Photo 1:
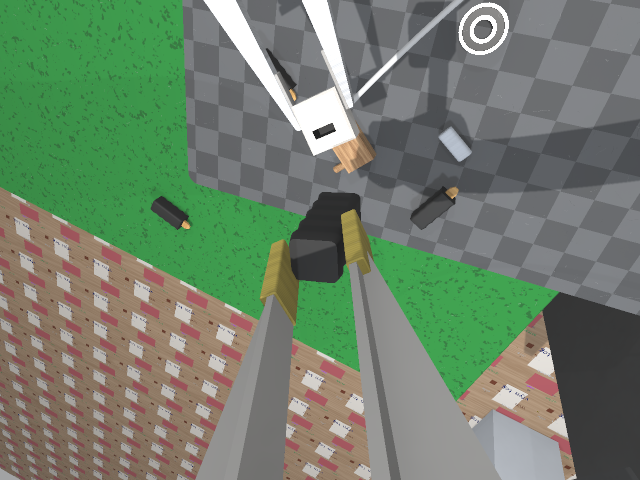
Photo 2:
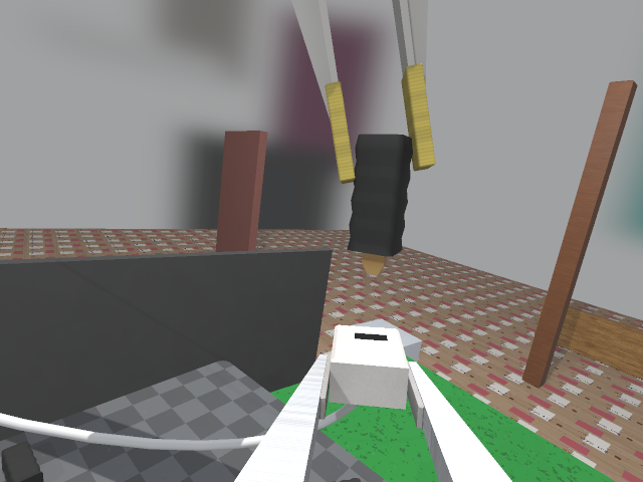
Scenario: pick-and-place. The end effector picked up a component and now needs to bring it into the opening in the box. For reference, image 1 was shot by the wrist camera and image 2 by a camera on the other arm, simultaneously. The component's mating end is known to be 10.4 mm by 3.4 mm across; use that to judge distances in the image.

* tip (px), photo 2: [372, 274]
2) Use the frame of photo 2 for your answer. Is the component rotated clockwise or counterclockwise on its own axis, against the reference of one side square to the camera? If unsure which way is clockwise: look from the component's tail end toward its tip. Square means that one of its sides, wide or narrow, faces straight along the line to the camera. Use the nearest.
clockwise
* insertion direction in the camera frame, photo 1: [0.21, -0.45, 0.87]
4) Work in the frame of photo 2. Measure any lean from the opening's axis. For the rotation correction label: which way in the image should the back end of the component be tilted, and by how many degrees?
Left, 2°
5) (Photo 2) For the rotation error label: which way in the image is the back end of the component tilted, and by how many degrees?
Right, 2°
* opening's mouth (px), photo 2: [370, 336]
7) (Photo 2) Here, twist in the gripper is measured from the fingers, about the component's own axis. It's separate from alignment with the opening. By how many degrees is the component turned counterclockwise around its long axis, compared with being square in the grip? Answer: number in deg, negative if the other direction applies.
-23
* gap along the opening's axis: 13.6 mm
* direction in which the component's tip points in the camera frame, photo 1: [0.25, -0.45, 0.86]
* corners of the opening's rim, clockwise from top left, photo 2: [354, 332], [386, 335], [387, 341], [354, 338]
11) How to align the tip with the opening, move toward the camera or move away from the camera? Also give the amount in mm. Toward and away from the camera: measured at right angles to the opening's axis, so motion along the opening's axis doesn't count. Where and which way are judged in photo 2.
toward, 36.1 mm
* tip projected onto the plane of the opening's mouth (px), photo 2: [371, 302]
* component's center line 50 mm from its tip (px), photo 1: [320, 248]
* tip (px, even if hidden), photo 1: [344, 203]
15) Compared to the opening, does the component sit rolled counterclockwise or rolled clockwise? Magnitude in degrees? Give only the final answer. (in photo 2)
clockwise, 22°
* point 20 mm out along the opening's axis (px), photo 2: [373, 285]
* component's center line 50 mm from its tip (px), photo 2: [383, 162]
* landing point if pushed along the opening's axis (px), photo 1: [348, 193]
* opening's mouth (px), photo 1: [324, 131]
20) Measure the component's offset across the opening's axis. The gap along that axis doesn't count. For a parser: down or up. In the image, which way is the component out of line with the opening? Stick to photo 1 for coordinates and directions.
down
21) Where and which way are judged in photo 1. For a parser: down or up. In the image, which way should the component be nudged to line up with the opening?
up
